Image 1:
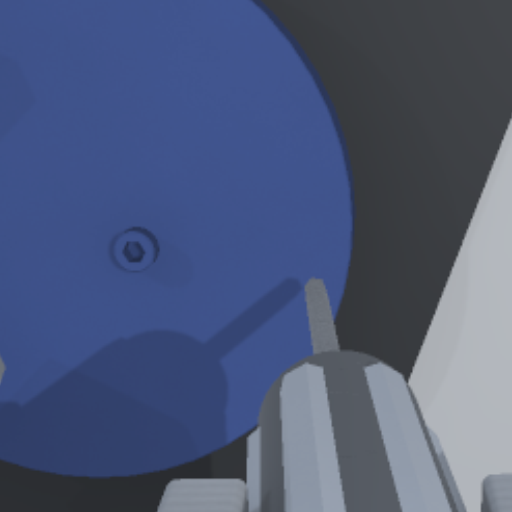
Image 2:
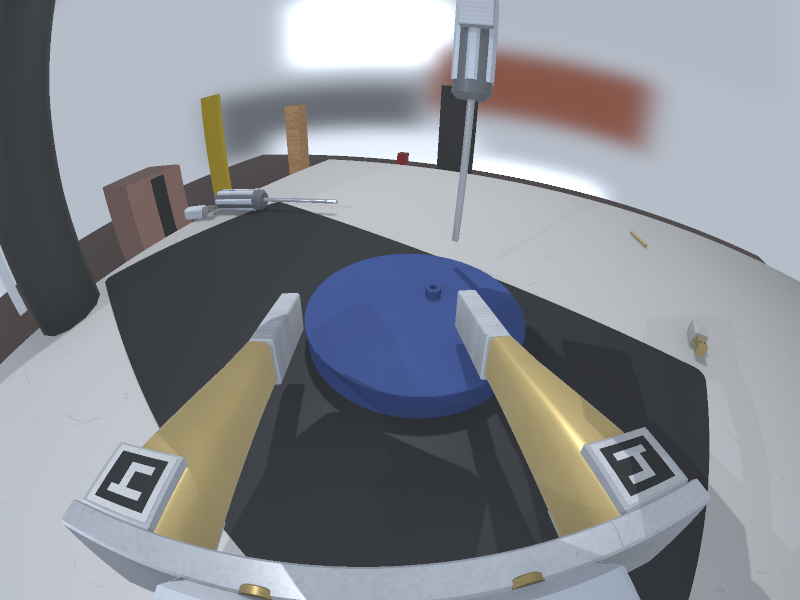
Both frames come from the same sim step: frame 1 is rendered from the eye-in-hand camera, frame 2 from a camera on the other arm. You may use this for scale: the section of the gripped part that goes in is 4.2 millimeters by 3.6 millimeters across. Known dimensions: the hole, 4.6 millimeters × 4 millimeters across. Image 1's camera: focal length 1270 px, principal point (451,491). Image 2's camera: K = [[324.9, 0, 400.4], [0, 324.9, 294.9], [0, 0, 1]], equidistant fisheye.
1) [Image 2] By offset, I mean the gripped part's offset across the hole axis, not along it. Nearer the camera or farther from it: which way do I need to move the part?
Nearer the camera.
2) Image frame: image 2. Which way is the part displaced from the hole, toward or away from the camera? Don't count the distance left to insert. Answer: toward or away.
away
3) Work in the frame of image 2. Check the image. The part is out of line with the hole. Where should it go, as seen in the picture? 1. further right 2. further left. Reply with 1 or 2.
2
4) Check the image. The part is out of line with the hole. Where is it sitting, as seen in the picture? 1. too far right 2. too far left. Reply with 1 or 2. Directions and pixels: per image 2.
1
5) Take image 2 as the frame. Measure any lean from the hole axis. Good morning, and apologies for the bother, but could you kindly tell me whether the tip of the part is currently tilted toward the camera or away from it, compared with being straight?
Toward
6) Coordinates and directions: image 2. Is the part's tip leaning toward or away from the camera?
It's leaning toward the camera.
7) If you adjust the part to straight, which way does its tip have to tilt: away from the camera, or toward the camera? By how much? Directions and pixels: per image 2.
Away from the camera, 6 degrees
